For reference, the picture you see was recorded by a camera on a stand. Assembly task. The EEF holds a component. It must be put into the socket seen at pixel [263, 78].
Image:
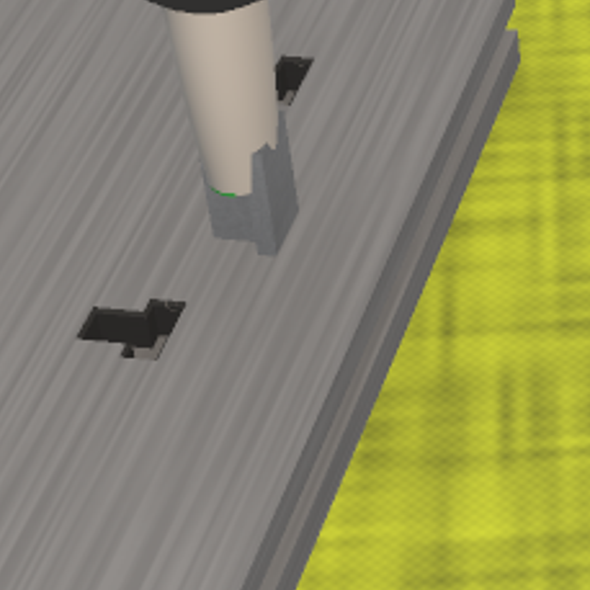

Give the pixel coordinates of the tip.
[253, 232]
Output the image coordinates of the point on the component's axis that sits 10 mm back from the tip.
[232, 100]
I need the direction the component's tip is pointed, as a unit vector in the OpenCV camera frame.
[-0.02, 0.80, 0.60]
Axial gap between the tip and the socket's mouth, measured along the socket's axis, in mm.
3.9 mm
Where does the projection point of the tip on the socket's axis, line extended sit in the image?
[255, 31]
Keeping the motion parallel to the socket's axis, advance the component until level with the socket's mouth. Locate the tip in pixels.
[261, 280]
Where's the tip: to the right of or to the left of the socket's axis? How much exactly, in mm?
2.1 mm left
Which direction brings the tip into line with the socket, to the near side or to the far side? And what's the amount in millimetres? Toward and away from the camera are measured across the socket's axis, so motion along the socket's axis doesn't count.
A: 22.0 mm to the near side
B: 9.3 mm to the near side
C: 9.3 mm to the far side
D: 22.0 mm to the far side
D
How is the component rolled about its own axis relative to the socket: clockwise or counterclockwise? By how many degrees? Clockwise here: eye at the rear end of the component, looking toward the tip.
0°
